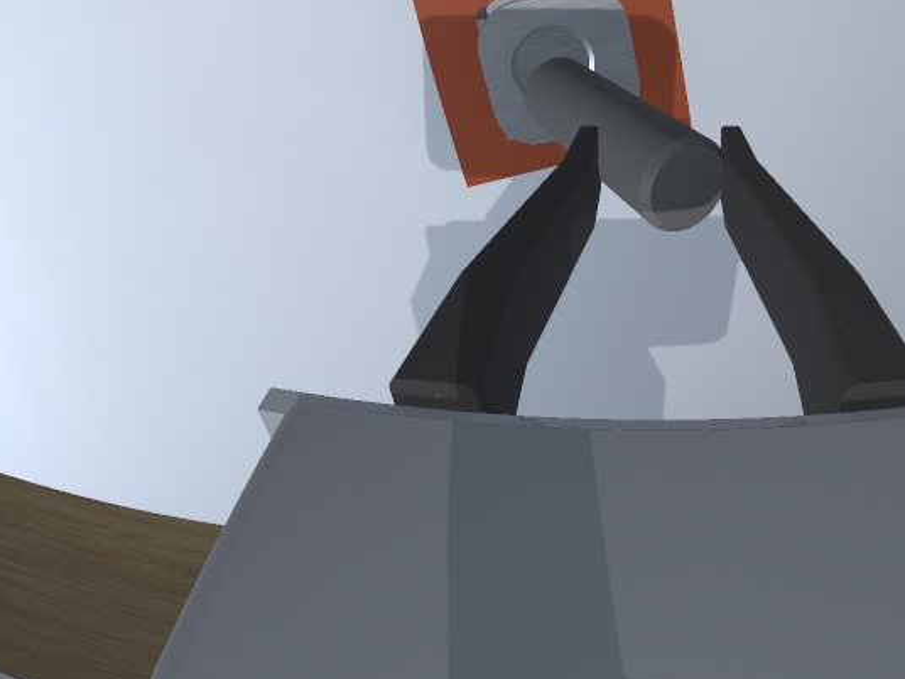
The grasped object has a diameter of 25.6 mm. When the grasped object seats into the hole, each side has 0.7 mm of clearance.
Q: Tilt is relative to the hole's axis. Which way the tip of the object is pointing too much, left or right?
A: It points too much to the left.
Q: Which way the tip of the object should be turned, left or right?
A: It should be turned to the right.
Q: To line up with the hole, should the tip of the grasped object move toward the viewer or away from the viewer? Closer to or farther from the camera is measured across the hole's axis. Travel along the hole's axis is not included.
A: Toward
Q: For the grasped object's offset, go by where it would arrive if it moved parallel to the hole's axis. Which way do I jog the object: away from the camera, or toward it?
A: toward
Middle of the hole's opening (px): (553, 65)
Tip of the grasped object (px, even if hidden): (556, 91)
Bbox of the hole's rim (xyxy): [516, 29, 589, 100]
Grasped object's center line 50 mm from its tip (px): (622, 139)
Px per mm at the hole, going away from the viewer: 2.6
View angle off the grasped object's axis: 27 degrees
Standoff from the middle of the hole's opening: 12.2 mm
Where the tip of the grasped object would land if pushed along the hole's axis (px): (553, 81)
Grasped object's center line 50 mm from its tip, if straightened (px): (571, 149)
